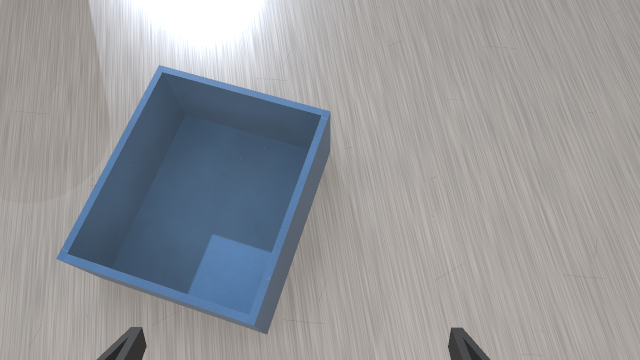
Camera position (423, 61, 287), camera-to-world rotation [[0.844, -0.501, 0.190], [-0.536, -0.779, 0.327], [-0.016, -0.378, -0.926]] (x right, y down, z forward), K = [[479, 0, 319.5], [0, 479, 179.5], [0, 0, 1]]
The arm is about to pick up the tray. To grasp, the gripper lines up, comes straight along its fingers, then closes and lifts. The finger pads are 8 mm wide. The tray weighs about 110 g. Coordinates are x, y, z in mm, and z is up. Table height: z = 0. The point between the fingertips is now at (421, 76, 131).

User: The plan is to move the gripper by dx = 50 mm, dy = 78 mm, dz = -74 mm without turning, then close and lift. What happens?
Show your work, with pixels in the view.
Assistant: Open fingertips: (220, 163) and (400, 162)
Their height above the table: 57 mm
Way in: clear.
Between the pads: nothing. They close 2 mm to the side of it.
Answer: The fingers miss it, and close on air.
